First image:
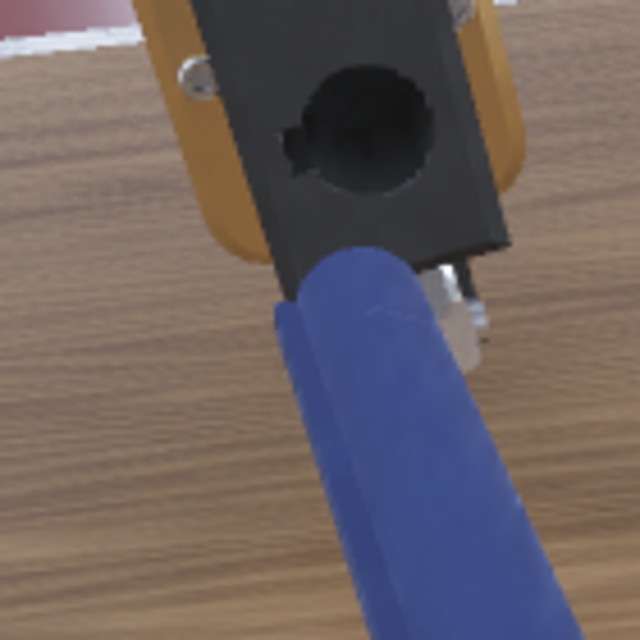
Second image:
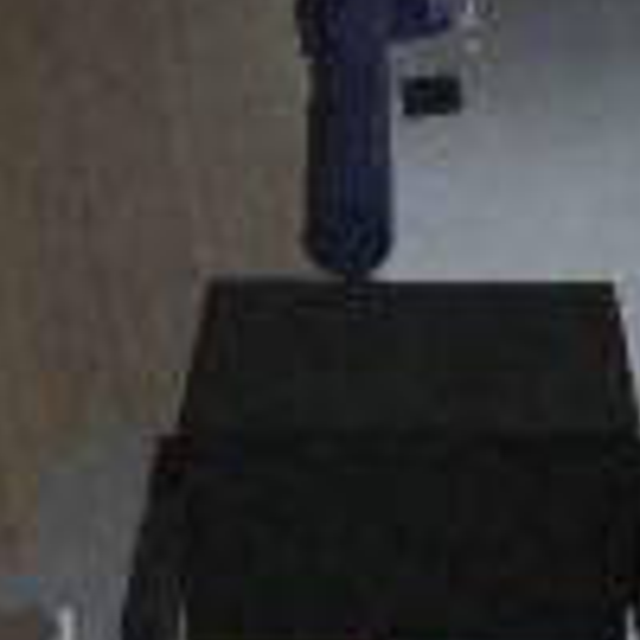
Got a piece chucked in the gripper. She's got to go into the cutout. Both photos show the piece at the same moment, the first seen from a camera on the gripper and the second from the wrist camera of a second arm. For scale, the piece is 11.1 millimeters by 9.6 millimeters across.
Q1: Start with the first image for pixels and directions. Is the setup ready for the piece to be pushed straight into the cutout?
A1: No. Tilt the piece's tail end 4° left, pivoting on its tip. Turn it 11° counterclockwise, as seen from its tail end. Shift the piece 4.0 mm right and 3.3 mm to the near side. Then slide it straight in.
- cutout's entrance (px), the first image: (368, 132)
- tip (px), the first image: (359, 307)
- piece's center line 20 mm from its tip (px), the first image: (404, 420)
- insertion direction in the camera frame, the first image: [-0.15, -0.52, 0.84]
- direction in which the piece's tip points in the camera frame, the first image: [-0.22, -0.53, 0.82]
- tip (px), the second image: (348, 241)
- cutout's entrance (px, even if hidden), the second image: (371, 362)
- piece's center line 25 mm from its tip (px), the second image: (349, 124)
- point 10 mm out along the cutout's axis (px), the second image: (374, 303)
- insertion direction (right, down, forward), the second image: [0.01, 0.40, -0.92]
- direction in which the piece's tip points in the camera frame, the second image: [0.04, 0.46, -0.89]
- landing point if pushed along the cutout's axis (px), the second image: (335, 402)
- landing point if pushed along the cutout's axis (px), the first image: (330, 181)
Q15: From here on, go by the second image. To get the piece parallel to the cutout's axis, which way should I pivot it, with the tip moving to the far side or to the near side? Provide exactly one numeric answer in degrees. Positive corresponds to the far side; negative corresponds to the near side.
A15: -3
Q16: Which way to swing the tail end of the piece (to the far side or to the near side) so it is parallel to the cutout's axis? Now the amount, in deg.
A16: 3° to the far side
